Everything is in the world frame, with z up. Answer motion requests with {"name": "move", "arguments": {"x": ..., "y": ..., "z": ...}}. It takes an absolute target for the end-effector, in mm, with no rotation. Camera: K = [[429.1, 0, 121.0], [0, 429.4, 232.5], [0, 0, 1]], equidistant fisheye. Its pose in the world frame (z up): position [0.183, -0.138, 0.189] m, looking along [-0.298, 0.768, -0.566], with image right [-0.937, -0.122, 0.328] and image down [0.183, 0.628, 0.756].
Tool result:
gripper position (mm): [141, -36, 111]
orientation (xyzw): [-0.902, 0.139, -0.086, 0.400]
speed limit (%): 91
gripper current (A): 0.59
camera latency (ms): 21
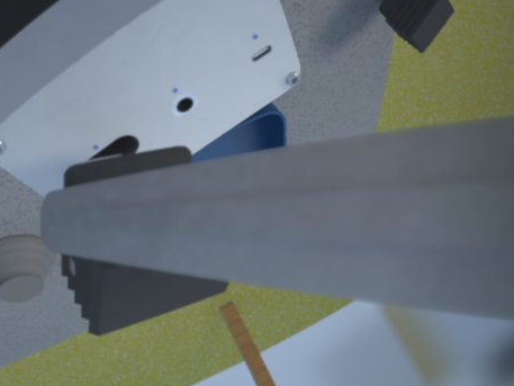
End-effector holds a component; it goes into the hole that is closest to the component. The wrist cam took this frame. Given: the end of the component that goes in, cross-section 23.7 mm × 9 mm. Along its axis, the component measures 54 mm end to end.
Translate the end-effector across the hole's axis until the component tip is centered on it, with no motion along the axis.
{"name": "move", "arguments": {"x": 134, "y": -31, "z": 111}}
